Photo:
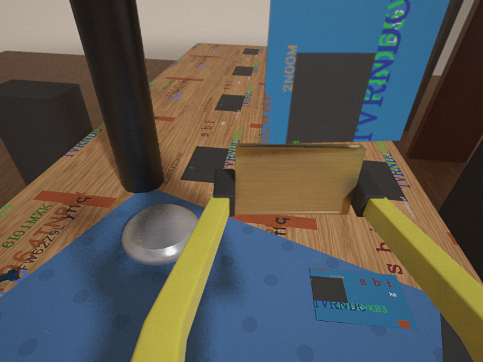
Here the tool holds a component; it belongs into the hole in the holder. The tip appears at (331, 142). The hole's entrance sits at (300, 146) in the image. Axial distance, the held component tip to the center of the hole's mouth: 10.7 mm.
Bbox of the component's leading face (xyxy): [264, 140, 396, 144]
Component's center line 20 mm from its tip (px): (343, 88)
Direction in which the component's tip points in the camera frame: [-0.02, 0.84, 0.54]
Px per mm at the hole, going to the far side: 0.9
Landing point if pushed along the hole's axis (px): (326, 167)
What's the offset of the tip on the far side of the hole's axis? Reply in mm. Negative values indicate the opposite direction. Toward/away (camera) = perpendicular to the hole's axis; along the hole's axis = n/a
-17.0
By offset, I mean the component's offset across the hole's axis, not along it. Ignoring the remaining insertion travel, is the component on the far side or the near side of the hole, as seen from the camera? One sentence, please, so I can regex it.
It is on the near side.
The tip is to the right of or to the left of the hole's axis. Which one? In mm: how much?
12.1 mm right
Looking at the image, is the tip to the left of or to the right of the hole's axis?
Right
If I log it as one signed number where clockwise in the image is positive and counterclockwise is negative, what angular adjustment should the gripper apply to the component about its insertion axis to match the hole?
4.8°
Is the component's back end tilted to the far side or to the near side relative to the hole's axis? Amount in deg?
0.8 degrees to the near side
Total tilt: 0.9 degrees
